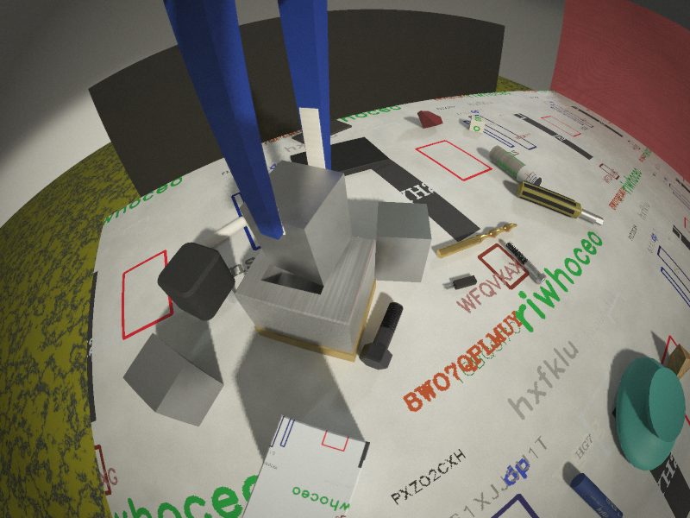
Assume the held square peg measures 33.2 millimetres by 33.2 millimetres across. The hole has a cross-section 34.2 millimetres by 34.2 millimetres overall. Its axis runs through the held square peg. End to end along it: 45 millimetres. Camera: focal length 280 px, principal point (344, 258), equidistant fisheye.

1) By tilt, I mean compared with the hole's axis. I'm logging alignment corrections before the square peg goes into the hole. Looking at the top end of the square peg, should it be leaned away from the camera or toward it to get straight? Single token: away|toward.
away
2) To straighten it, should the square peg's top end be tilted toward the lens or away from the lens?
Away from the lens, 6 degrees.
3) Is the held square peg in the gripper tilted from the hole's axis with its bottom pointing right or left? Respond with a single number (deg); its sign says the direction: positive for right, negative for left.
4
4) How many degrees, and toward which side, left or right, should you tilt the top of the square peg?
4 degrees, right
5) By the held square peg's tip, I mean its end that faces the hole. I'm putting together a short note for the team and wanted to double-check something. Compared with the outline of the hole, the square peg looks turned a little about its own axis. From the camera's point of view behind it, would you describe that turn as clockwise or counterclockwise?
Clockwise
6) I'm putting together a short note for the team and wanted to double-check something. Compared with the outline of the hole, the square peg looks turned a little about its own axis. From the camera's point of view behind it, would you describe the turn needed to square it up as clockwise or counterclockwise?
Counterclockwise
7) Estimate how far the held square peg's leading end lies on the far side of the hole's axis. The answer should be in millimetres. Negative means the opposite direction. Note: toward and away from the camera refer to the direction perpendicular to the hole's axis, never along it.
4.0
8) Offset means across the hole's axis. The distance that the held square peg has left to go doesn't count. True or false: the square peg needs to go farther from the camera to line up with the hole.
False
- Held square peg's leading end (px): (311, 250)
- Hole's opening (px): (301, 261)
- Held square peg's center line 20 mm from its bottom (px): (303, 226)
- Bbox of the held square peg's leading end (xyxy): [270, 220, 352, 286]
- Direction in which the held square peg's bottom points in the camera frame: [0.10, 0.54, 0.83]
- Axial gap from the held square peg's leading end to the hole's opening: 2.5 mm
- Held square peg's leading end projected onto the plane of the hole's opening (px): (312, 253)
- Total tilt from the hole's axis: 7°
